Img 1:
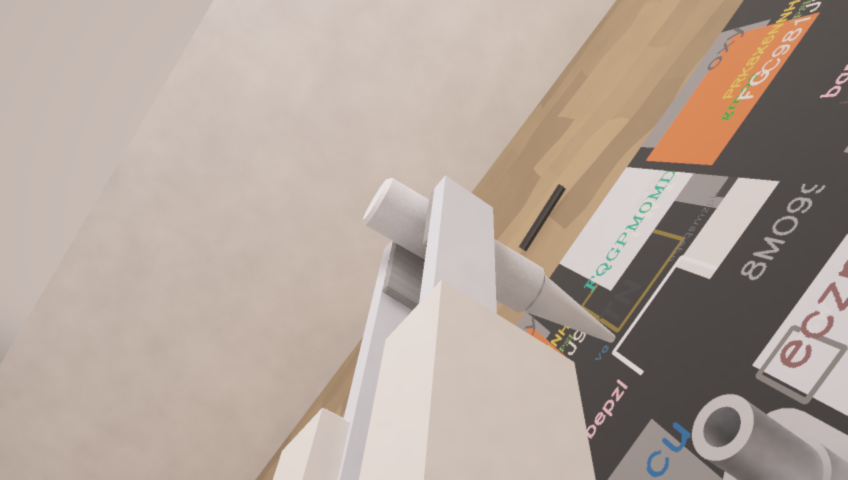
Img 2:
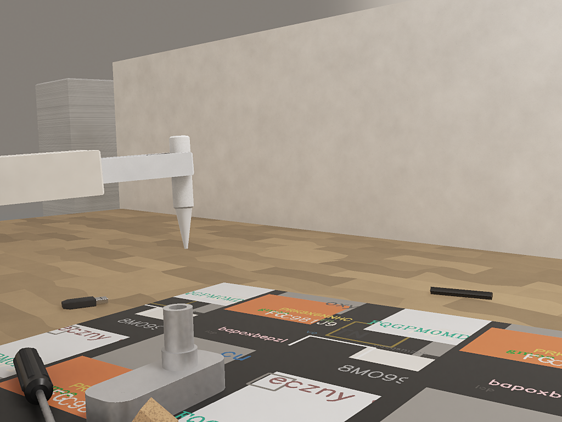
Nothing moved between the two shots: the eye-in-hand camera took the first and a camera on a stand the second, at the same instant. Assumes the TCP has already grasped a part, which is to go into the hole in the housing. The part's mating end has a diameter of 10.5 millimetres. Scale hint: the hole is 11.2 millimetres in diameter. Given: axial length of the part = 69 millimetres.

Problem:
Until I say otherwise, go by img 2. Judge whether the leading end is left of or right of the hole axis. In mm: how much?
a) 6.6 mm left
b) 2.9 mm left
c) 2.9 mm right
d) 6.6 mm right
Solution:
d
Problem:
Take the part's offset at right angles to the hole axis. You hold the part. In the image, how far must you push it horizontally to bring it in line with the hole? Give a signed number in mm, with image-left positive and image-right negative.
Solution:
+6.6 mm
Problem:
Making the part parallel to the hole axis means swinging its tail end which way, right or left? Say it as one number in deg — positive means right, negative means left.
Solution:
1
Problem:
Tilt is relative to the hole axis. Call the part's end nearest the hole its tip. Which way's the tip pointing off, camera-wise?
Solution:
Toward the camera.
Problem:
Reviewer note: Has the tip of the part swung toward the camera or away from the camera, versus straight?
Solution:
The tip has swung 4° toward the camera.
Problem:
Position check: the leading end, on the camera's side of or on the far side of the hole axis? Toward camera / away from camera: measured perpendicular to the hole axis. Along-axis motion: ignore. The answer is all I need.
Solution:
Far side
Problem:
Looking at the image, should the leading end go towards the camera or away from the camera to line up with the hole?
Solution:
Towards
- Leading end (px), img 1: (612, 338)
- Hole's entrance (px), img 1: (721, 426)
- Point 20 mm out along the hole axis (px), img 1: (665, 388)
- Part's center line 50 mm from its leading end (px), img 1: (445, 240)
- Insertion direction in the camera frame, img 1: [0.81, 0.54, 0.23]
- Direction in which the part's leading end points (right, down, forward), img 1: [0.85, 0.49, 0.19]
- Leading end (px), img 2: (186, 248)
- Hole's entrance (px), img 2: (177, 307)
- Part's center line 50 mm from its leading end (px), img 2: (181, 167)
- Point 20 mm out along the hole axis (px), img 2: (176, 275)
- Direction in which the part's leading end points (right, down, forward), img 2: [0.06, 1.00, 0.03]
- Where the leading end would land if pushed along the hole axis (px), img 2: (188, 305)
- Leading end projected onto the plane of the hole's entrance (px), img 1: (712, 407)
